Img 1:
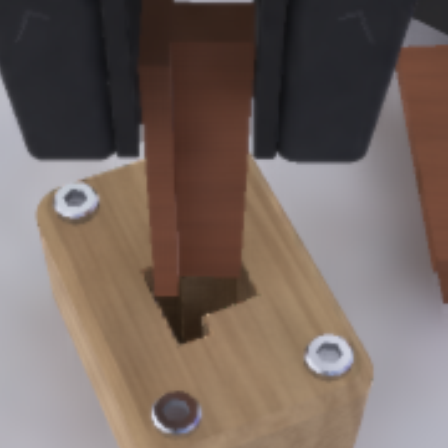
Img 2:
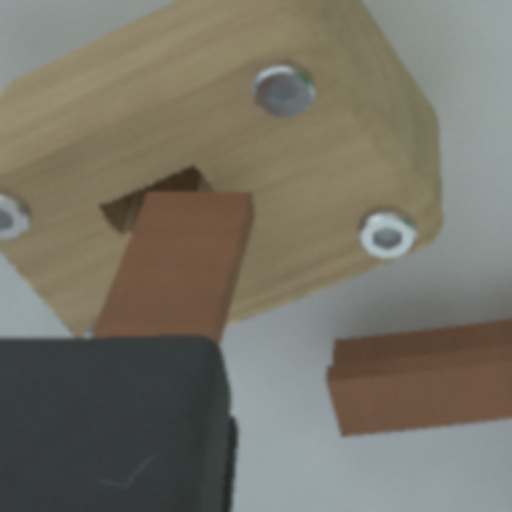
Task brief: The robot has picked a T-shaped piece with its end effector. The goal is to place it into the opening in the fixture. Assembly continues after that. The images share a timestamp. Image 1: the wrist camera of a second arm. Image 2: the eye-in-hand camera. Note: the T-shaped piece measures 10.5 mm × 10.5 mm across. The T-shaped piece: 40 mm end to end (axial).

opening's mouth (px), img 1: [204, 291]
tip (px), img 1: [198, 260]
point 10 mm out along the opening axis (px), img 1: [204, 242]
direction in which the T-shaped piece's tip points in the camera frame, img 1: [0.01, 0.40, 0.92]
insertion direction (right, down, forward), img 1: [0.02, 0.46, 0.89]
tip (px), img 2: [207, 232]
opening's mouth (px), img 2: [177, 229]
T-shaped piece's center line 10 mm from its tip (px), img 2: [187, 297]
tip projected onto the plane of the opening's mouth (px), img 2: [209, 222]
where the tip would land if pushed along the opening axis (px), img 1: [198, 268]

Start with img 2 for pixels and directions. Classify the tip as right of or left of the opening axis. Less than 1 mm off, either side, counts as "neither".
right

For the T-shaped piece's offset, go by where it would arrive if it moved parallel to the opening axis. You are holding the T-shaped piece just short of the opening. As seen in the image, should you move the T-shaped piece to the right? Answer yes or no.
No

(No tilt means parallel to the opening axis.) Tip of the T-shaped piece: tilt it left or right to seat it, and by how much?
Left by 4°

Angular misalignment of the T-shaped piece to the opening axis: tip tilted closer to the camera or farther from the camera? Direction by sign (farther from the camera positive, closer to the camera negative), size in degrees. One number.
-2

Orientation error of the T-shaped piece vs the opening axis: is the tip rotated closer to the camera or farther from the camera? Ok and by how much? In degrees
2° closer

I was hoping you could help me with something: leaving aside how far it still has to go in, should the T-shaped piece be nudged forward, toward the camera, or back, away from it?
back

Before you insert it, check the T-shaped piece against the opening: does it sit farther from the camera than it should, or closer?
Closer

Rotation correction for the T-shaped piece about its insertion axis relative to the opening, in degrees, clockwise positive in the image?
-24

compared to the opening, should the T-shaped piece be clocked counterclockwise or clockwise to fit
counterclockwise
